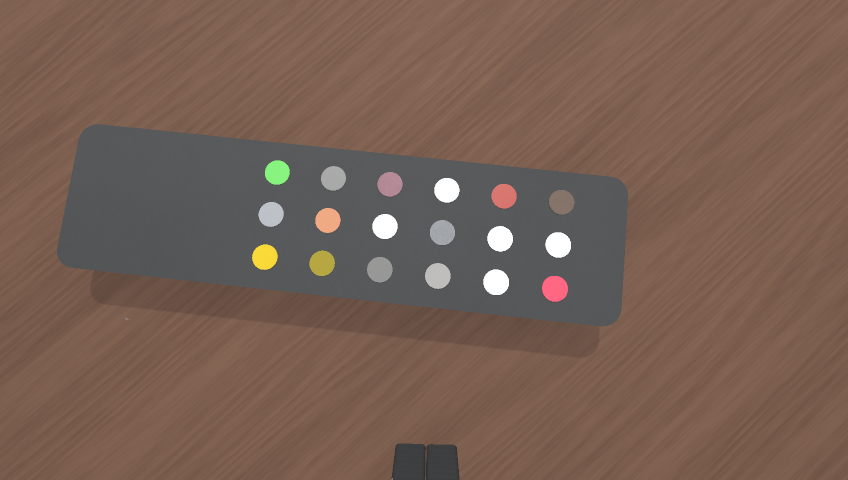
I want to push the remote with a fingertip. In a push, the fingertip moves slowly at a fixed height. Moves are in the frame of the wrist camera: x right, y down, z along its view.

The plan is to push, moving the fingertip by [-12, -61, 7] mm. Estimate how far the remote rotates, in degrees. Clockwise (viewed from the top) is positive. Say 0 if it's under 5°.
-10

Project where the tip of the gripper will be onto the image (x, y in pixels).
[384, 237]

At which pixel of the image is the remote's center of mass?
[347, 226]

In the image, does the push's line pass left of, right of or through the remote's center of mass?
Right of it
